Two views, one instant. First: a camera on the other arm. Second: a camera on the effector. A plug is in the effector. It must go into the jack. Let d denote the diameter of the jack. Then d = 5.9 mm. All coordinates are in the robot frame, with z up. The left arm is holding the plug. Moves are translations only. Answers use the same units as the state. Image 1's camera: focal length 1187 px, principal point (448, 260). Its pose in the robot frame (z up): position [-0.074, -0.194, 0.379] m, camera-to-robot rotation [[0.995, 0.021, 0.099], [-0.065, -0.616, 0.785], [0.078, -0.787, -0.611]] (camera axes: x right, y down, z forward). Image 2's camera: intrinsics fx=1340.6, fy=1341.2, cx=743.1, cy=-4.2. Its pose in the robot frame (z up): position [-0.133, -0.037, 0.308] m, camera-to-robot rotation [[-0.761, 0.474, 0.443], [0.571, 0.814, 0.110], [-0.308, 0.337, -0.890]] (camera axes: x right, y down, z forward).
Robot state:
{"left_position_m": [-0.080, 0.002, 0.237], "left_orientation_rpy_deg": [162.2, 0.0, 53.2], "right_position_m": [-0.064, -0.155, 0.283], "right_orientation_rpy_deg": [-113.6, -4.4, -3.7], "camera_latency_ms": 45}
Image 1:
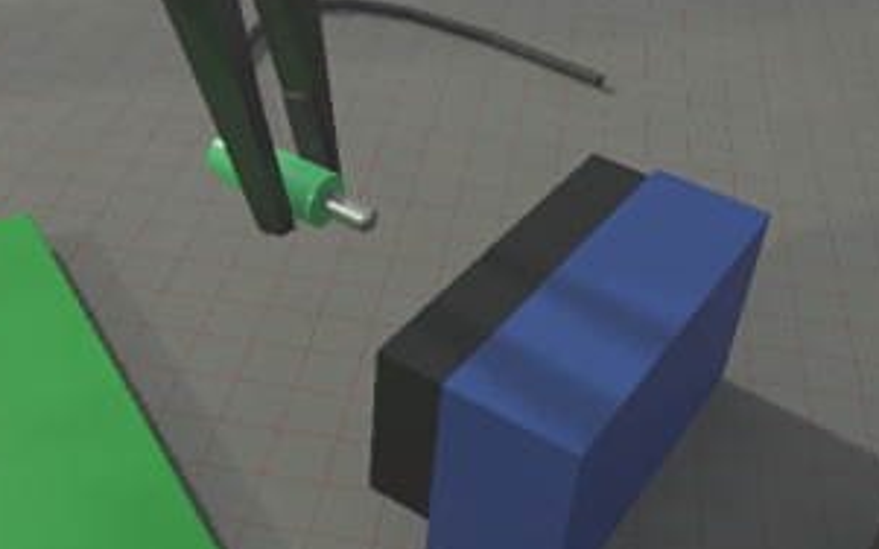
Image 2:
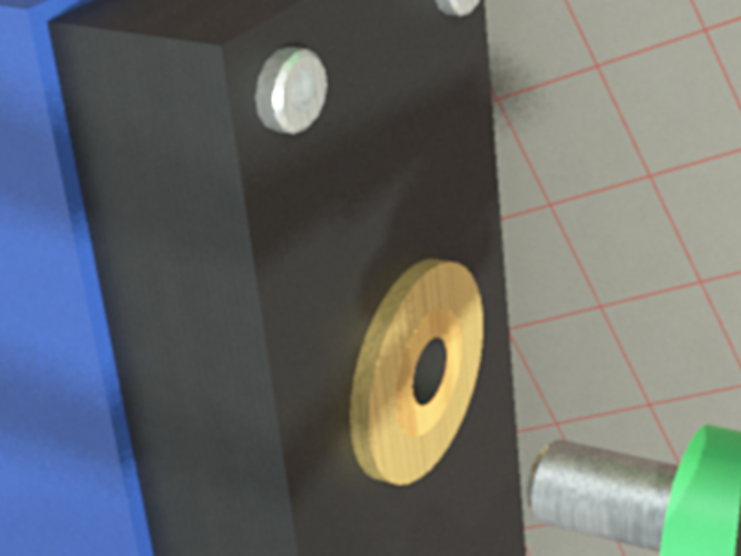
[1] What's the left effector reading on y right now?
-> 0.002 m
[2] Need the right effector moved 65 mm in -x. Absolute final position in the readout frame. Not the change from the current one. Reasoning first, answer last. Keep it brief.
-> Now at [-0.064, -0.155, 0.283]
Move by [-0.065, 0.000, 0.000]
x: -0.064 - 0.065 = -0.129
y: -0.155 + 0.000 = -0.155
z: 0.283 + 0.000 = 0.283
=> [-0.129, -0.155, 0.283]
